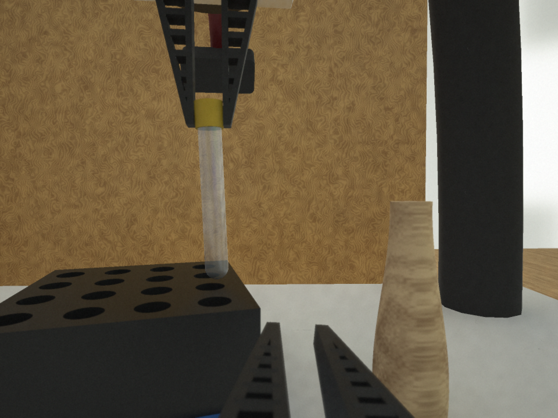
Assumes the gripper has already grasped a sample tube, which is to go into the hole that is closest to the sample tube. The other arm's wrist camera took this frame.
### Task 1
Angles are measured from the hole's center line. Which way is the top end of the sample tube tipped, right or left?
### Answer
It's tipped left.
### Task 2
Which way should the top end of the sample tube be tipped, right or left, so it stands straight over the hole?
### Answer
It should be tipped right.
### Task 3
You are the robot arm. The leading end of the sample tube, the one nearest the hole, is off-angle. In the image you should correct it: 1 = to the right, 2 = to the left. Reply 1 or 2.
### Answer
2
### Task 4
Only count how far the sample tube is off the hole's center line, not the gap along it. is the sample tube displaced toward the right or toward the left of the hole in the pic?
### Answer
toward the right
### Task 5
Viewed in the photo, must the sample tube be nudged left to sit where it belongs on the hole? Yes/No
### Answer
Yes
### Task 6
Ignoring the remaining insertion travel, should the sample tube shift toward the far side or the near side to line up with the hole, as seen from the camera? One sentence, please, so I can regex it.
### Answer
It should shift toward the near side.
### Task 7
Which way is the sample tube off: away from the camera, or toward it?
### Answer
away
